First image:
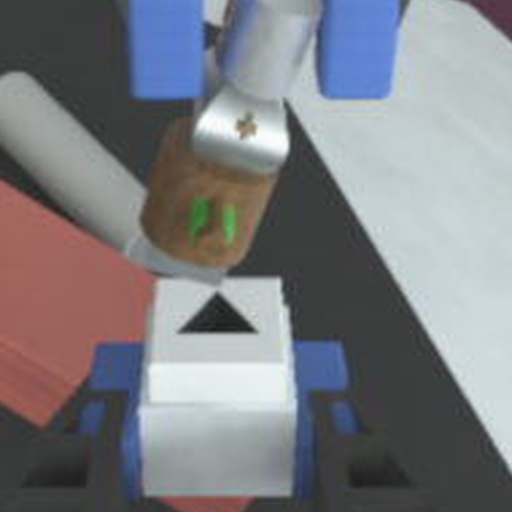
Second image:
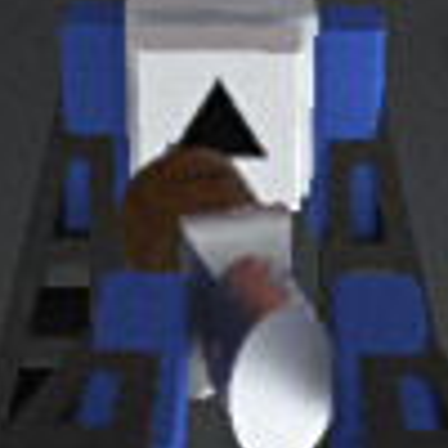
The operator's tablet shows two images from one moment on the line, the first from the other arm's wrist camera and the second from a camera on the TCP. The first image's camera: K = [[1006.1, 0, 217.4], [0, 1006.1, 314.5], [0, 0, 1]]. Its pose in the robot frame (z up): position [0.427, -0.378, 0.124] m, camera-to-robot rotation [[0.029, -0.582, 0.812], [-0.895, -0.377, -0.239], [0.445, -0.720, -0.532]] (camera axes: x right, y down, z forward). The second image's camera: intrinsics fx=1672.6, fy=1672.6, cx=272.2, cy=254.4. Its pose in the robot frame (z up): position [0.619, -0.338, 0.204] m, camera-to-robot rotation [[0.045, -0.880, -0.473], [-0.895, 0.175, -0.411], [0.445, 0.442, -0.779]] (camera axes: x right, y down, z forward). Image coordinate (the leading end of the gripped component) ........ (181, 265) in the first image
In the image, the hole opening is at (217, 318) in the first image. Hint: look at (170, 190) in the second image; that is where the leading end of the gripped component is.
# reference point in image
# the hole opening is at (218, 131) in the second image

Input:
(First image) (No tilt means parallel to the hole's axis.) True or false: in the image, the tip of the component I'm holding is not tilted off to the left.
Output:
False
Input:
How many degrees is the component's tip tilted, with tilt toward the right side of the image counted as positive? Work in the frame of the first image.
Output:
-17.9°
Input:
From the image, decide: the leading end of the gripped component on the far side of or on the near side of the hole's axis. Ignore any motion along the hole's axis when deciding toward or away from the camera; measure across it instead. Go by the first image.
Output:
Near side
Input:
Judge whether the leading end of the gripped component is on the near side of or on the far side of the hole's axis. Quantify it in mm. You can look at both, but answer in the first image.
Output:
Near side, 1.8 mm
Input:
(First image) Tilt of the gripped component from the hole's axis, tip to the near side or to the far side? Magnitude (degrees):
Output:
Near side, 0.1 degrees
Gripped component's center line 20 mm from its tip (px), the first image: (228, 135)
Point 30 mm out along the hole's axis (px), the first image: (217, 125)
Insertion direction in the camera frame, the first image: [0.00, 0.79, 0.61]
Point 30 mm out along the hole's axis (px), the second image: (209, 268)
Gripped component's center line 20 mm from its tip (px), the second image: (222, 282)
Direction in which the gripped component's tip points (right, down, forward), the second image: [-0.31, -0.48, 0.82]
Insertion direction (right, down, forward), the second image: [0.00, -0.51, 0.86]
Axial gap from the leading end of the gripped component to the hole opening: 10.5 mm
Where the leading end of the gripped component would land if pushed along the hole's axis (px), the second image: (175, 146)
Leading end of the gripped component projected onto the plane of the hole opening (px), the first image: (183, 327)
